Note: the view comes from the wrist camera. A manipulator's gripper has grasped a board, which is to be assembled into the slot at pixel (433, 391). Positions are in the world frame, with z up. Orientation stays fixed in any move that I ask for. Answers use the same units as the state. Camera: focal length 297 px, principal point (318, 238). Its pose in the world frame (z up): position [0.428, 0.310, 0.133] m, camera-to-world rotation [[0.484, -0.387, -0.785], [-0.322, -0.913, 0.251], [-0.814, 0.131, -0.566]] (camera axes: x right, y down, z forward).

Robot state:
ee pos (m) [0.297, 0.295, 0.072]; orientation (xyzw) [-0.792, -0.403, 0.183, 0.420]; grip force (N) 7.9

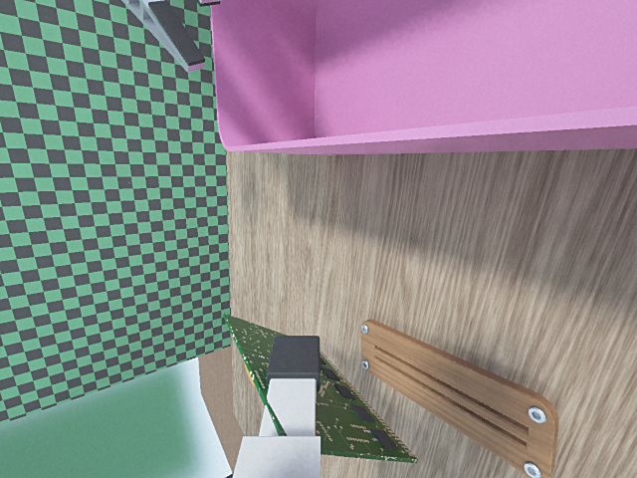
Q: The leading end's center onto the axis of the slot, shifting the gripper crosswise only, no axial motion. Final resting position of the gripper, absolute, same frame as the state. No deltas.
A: [0.314, 0.281, 0.072]
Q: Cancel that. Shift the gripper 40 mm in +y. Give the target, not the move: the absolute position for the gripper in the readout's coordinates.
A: [0.297, 0.335, 0.072]
